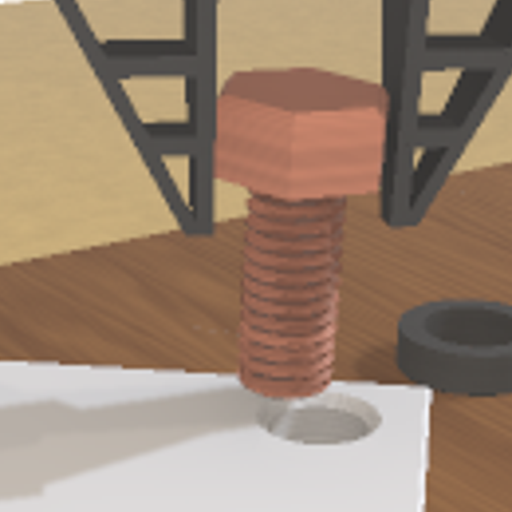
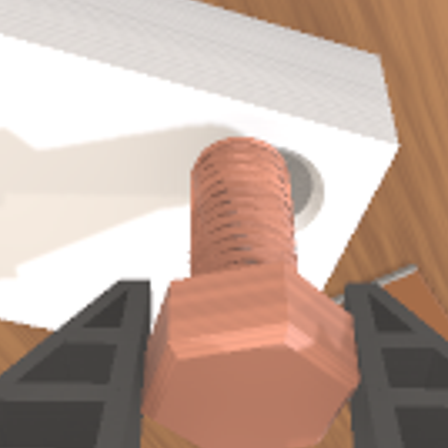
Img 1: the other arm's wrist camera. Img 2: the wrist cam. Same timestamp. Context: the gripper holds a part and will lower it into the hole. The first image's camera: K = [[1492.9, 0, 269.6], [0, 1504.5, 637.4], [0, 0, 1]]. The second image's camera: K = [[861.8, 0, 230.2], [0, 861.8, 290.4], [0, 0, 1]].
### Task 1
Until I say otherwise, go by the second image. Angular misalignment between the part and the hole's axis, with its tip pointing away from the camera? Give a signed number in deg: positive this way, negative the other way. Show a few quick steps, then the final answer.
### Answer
Tip at [239, 173]
30 mm back along its center line: [245, 309]
If it were straight, that would be at [238, 304]
The difference has a component of 6.1 px away from the camera
At about 5.14 px/mm, that's 6.1 / 5.14 = 1.2 mm
Its rear end leans asin(1.2 / 30) = 2° that way, so its tip points toward the camera
Answer: -2
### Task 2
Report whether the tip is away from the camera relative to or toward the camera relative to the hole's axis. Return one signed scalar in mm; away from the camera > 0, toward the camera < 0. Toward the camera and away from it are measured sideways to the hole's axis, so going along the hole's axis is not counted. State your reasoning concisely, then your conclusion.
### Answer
The second image: tip at [239, 173], hole at [265, 195]
The first image: tip at [284, 379], hole at [318, 417]
Let g be the gap along the axis, d the offset away from the second image's camera, and s the offset to the right in the second image
s ≈ -4.2 mm
In the second image it looks -3.6 mm out along the axis: 0.61 g + 0.79 d + 0.02 s = -3.6
In the first image it looks 5.9 mm out along the axis: 0.91 g - 0.41 d + 0.11 s = 5.9
Solving: g = 3.7 mm, d = -7.3 mm
Answer: -7.3
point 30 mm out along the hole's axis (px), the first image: [325, 234]
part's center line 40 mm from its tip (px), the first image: [301, 132]
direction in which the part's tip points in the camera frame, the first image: [-0.06, 0.82, 0.57]
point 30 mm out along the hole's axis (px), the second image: [268, 321]
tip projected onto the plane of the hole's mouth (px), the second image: [239, 160]
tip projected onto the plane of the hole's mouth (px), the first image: [283, 400]
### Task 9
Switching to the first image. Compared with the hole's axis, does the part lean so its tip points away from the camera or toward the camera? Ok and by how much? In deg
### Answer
away, 2 deg
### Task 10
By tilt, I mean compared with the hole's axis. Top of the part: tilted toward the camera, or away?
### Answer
Toward
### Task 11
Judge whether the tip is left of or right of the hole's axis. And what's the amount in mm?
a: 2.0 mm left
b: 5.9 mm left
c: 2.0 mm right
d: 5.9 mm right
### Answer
b
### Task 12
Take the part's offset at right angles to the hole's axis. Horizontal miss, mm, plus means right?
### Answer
-5.9 mm
